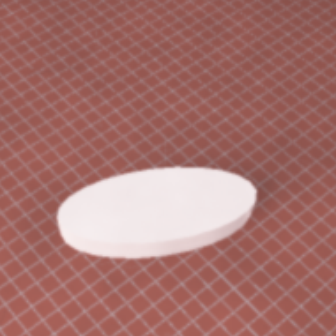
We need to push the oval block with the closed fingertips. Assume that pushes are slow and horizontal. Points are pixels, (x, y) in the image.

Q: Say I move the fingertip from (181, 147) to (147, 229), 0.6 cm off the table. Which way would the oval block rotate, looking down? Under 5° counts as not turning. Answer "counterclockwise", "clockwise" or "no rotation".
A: no rotation
